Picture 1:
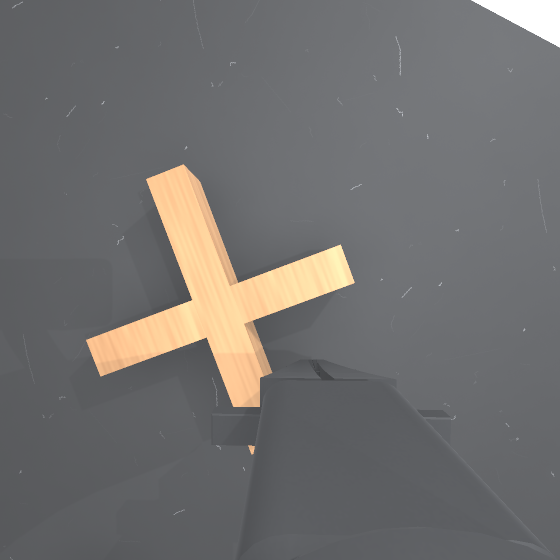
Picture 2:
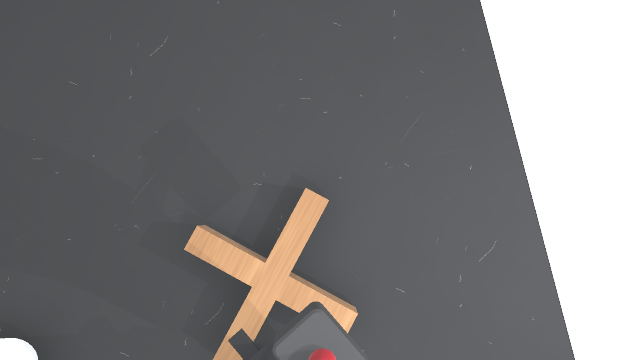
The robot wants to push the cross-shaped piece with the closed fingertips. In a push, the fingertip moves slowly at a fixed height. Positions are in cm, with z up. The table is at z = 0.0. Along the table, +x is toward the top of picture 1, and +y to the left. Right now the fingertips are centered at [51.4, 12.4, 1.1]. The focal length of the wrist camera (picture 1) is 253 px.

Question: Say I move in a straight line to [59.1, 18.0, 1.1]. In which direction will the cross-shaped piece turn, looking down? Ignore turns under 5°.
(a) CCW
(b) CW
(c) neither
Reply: a

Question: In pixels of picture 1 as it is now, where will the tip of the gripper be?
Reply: [222, 244]

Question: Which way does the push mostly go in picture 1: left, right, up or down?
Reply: up

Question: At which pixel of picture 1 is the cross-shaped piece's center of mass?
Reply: [224, 308]

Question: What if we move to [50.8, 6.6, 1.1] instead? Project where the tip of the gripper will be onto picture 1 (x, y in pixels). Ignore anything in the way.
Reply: [404, 376]

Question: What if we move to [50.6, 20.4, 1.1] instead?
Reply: [187, 378]

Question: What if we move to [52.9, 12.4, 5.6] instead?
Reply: [322, 372]

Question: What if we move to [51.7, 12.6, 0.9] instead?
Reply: [308, 361]

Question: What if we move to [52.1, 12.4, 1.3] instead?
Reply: [312, 357]
